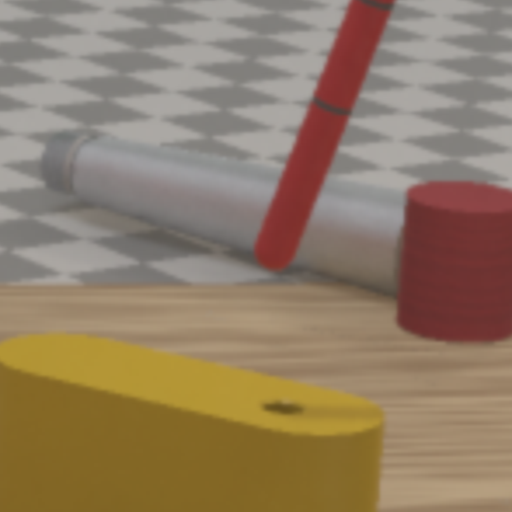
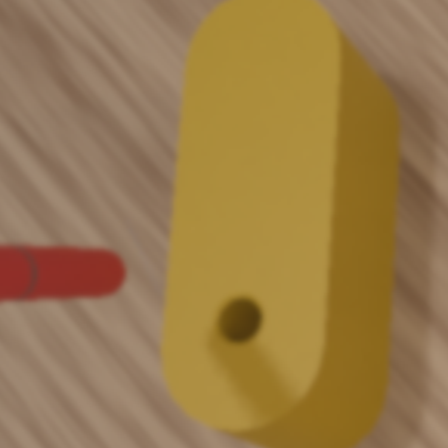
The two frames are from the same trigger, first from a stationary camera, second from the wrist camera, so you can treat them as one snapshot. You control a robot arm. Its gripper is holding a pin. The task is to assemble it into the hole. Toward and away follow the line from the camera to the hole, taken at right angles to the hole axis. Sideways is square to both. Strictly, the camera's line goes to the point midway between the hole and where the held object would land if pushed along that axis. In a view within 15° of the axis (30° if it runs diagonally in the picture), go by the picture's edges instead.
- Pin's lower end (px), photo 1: (267, 267)
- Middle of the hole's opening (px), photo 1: (282, 406)
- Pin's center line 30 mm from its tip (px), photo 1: (352, 53)
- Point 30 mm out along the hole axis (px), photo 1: (298, 181)
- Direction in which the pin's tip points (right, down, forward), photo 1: [-0.33, 0.88, 0.33]
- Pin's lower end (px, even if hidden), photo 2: (110, 272)
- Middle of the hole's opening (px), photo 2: (238, 319)
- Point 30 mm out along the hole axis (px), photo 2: (115, 246)
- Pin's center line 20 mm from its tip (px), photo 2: (22, 273)
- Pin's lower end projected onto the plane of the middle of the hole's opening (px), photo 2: (191, 317)
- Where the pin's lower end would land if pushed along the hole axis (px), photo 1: (257, 416)

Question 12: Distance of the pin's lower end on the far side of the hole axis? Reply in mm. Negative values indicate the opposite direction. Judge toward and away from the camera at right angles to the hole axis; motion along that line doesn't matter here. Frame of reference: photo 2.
5.4

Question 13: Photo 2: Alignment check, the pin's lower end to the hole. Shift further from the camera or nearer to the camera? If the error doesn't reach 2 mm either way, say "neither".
Nearer

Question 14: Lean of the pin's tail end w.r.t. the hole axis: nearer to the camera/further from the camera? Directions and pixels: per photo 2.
Nearer

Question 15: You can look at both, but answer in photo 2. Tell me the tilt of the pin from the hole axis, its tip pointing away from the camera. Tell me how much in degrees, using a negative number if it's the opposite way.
13
